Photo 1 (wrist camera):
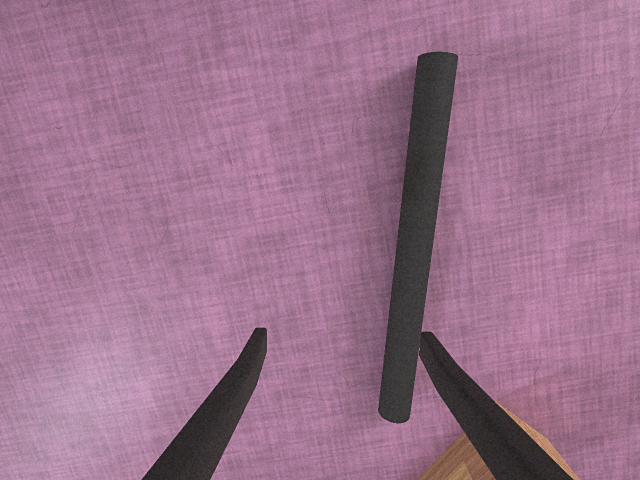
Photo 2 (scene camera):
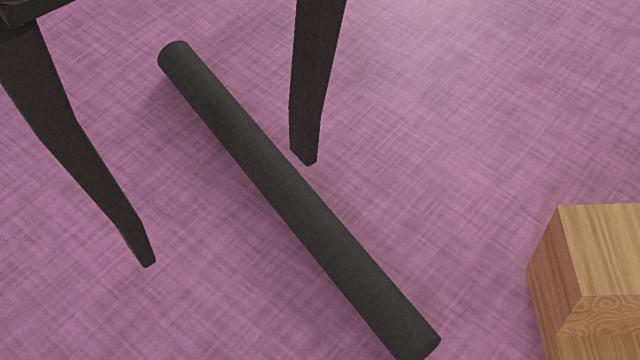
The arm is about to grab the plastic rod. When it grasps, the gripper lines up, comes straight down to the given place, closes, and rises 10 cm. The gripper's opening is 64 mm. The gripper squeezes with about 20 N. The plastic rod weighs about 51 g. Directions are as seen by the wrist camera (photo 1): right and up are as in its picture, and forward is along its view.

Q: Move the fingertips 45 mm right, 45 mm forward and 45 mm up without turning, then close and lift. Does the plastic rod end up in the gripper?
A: Yes

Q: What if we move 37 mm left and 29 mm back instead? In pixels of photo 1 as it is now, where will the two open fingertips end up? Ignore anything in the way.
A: (144, 364) and (333, 369)
